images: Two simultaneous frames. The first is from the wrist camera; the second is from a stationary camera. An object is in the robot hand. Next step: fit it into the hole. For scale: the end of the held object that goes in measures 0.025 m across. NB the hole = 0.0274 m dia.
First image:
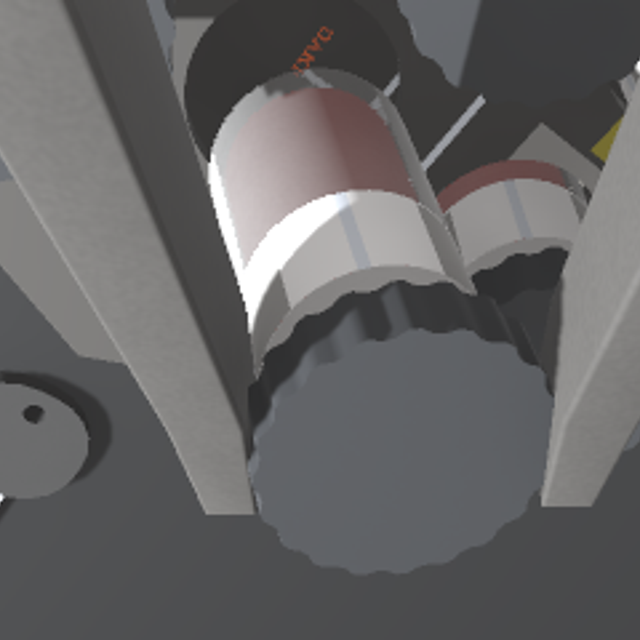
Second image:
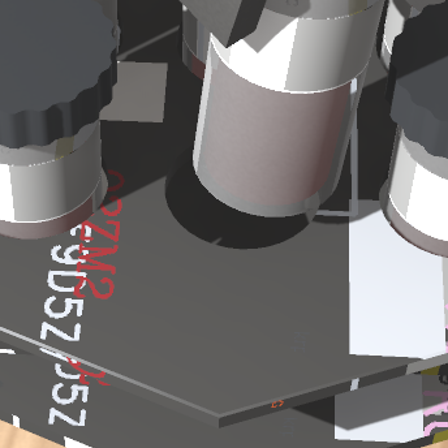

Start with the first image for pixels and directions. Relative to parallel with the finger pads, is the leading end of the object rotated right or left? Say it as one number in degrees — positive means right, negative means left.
-10
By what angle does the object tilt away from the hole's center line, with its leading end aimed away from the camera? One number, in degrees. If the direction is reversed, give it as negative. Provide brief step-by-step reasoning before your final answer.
If it were straight, the object would be seen about 29° from end-on
It's seen about 31° from end-on
Its tail end leans 31 - 29 = 2° away from the camera, so its leading end points towards the camera
Answer: -2
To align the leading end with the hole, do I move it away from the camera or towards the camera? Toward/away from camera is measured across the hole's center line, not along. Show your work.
The first image: leading end at (308, 164), hole at (293, 98)
The second image: leading end at (265, 167), hole at (243, 189)
Let g be the gap along the axis, d the offset away from the first image's camera, and s the offset to the right in the first image
s ≈ 0.5 mm
In the first image it looks 7.6 mm out along the axis: 0.45 g + 0.89 d = 7.6
In the second image it looks 3.8 mm out along the axis: 0.68 g - 0.5 d + 0.54 s = 3.8
Solving: g = 8.4 mm, d = 4.3 mm
Answer: towards
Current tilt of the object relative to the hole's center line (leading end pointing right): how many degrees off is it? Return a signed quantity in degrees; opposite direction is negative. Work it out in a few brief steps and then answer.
Leading end at (308, 164)
50 mm back along its center line: (395, 423)
If it were straight, that would be at (350, 421)
The difference has a component of 44.4 px right
At about 9.93 px/mm, that's 44.4 / 9.93 = 4.5 mm
Its tail end leans asin(4.5 / 50) = 5° that way, so its leading end points left
Answer: -5
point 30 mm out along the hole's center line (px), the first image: (314, 230)
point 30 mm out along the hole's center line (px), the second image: (252, 58)
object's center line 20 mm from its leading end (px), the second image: (283, 75)
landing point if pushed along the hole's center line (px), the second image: (262, 201)
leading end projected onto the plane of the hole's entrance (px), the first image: (303, 130)
